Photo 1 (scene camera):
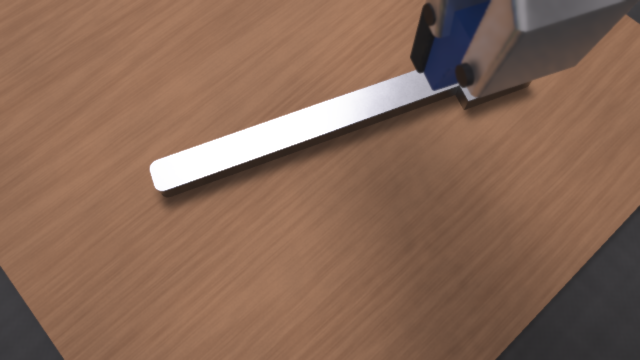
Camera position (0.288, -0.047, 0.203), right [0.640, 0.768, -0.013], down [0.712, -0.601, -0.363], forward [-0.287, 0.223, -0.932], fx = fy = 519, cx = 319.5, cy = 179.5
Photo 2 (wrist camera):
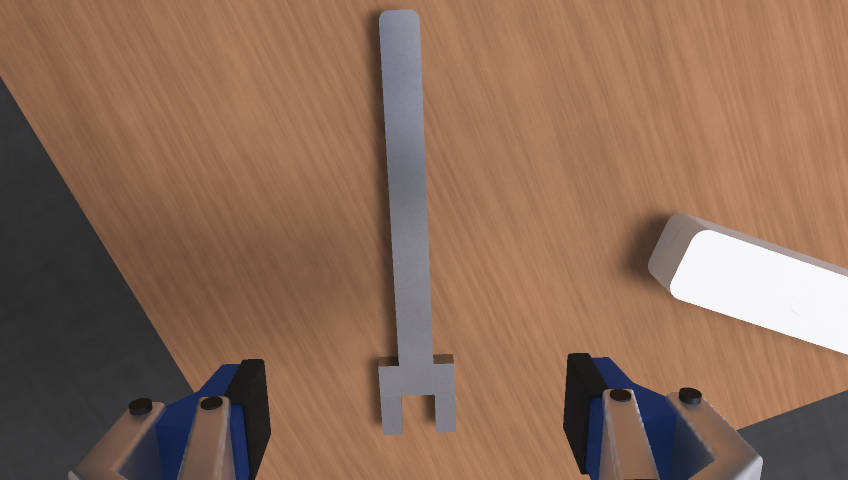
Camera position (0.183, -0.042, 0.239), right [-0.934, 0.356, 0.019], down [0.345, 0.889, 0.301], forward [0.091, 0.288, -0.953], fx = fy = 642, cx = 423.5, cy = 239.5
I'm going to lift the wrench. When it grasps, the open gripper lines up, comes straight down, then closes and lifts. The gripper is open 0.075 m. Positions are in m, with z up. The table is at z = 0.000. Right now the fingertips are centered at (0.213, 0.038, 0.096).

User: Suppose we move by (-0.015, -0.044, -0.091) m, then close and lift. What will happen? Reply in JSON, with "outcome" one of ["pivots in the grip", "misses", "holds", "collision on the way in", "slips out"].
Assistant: {"outcome": "holds"}

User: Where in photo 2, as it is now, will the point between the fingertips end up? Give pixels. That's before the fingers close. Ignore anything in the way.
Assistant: (411, 150)

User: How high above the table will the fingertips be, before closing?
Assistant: 0.005 m
